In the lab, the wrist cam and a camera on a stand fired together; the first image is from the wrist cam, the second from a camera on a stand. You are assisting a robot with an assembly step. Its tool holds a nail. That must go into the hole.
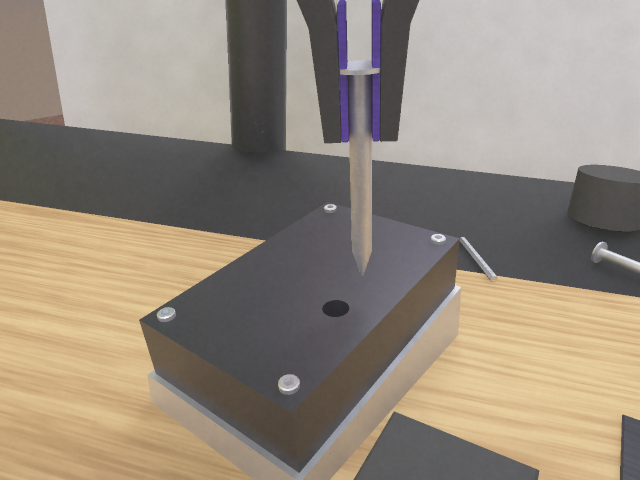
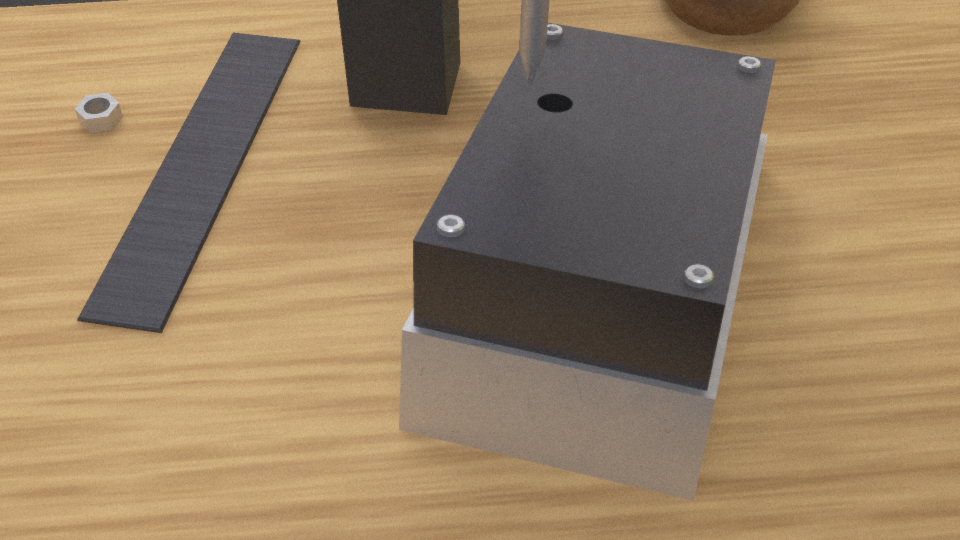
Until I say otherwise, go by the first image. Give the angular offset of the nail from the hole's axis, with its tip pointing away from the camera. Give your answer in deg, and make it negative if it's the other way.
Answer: 0
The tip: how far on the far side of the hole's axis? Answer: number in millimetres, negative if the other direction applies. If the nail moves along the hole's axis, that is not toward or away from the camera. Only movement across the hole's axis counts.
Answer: +4.1
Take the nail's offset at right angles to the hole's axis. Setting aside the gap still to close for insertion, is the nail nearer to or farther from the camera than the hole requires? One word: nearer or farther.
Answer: farther
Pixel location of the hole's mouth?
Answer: (335, 308)
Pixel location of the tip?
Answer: (362, 274)
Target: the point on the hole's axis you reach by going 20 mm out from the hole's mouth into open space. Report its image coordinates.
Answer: (332, 247)
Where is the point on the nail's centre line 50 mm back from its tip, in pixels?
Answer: (359, 93)
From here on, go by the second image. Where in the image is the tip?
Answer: (530, 83)
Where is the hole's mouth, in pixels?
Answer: (554, 102)
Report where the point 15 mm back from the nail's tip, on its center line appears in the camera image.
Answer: (534, 17)
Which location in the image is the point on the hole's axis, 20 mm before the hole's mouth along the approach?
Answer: (561, 18)
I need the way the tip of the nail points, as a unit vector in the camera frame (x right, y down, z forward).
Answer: [-0.03, 0.77, 0.63]
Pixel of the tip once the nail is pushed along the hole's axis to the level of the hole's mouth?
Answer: (527, 118)
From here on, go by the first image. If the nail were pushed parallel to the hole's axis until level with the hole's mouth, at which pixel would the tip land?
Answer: (362, 298)
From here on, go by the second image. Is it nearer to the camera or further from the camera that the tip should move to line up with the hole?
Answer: further
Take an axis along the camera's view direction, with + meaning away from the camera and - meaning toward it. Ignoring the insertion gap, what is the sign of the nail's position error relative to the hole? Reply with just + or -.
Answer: -
